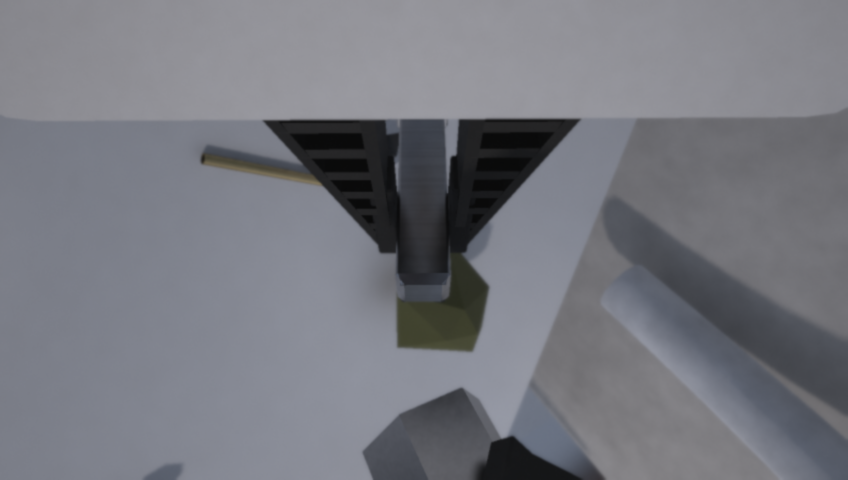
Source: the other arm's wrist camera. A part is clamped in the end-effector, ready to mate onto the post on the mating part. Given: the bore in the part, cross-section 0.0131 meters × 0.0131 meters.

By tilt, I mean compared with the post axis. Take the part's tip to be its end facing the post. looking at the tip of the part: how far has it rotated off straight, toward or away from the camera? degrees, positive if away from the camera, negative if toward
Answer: +6°
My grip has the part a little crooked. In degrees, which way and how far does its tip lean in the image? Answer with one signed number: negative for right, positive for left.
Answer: 26°
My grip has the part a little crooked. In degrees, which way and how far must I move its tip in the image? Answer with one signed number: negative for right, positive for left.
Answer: -26°
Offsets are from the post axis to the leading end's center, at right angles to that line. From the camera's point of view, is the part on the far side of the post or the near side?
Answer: The far side
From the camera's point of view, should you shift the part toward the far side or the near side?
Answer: The near side
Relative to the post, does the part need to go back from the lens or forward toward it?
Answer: Forward toward the lens, 6 mm.
